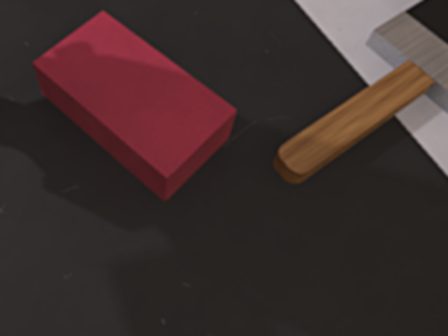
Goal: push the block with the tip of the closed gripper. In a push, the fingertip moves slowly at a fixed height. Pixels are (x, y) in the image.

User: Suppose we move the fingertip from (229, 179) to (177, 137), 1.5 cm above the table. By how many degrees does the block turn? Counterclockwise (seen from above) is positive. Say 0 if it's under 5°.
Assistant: 0
